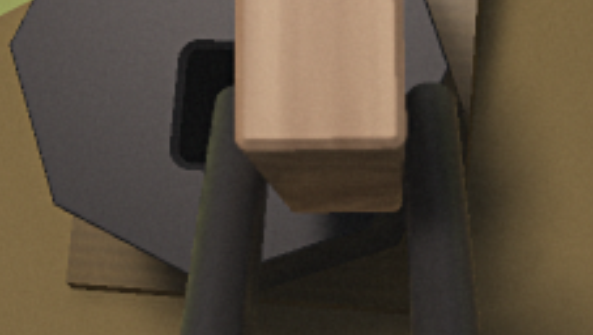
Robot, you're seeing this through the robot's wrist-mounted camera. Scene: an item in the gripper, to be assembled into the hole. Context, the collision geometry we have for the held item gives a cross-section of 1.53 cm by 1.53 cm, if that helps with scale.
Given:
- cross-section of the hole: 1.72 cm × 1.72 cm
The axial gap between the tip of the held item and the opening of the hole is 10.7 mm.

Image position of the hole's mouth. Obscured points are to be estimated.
(238, 106)
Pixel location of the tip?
(344, 156)
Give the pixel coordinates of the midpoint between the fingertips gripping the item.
(335, 124)
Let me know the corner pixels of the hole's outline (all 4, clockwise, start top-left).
(186, 45), (301, 51), (291, 169), (175, 161)
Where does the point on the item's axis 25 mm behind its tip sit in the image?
(337, 130)
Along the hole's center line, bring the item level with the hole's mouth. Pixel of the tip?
(354, 165)
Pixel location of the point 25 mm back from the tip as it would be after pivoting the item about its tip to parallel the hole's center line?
(316, 131)
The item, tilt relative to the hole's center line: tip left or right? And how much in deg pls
5.7 deg left
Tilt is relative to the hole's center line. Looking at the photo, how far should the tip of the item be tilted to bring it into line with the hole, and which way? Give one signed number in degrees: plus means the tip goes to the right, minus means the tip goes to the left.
5.7°
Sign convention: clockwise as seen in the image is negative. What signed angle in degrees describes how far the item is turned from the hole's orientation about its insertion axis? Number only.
5.1
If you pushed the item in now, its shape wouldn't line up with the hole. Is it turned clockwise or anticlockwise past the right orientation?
It's turned anticlockwise past it.
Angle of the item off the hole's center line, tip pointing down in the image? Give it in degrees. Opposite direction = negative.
-0.1
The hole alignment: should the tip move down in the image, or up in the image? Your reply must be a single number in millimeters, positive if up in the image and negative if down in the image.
+8.9
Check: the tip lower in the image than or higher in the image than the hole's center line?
Lower
